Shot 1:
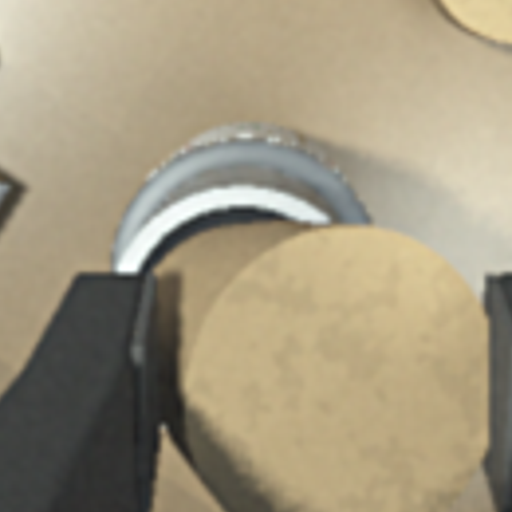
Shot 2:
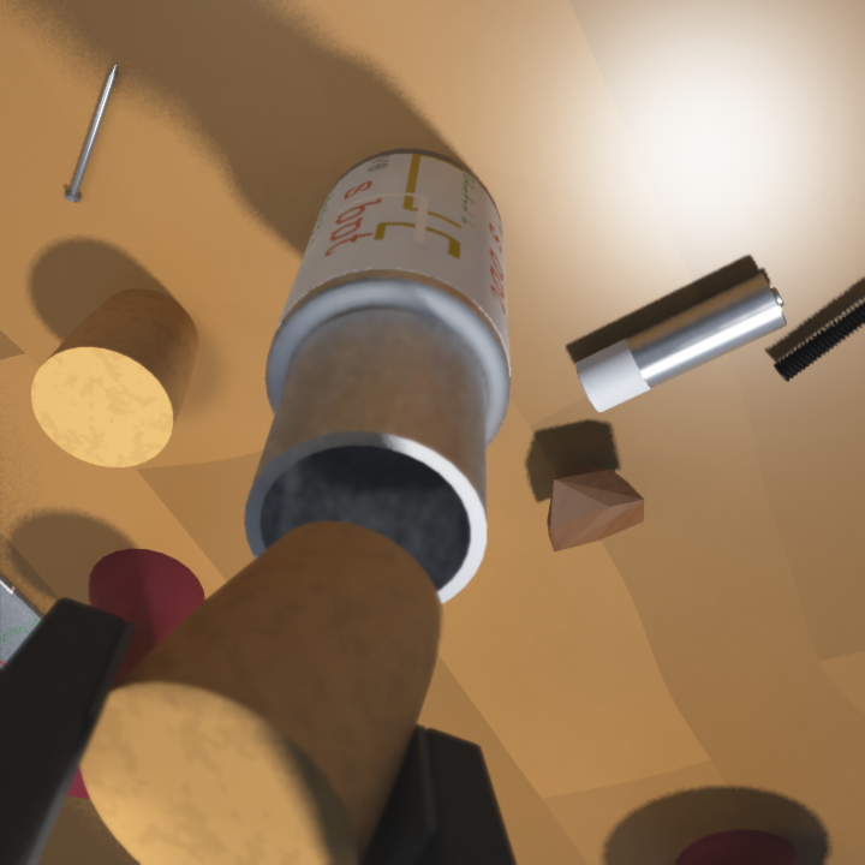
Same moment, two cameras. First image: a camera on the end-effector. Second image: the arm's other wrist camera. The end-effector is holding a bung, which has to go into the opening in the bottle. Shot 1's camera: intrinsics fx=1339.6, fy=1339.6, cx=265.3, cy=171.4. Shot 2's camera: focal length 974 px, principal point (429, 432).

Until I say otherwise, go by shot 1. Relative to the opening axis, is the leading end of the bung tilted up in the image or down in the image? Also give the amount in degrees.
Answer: 2 deg down
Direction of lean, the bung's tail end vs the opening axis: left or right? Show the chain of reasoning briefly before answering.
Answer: Leading end at (239, 333)
30 mm back along its center line: (323, 380)
If it were straight, that would be at (233, 391)
The difference has a component of 90.8 px right
At about 9.86 px/mm, that's 90.8 / 9.86 = 9.2 mm
Its tail end leans asin(9.2 / 30) = 18° that way, so its leading end points left
Final answer: right
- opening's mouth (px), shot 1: (241, 320)
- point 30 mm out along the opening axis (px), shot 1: (236, 370)
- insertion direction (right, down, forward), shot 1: [0.00, -0.07, 1.00]
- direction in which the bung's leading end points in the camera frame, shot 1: [-0.31, -0.04, 0.95]
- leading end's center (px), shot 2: (351, 606)
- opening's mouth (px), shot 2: (365, 532)
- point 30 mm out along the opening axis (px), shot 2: (341, 688)
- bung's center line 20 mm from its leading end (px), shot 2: (285, 703)
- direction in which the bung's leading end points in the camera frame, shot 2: [0.33, -0.43, 0.84]
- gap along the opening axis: 14.6 mm
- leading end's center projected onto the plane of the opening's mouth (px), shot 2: (362, 537)
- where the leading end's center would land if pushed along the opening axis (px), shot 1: (241, 312)
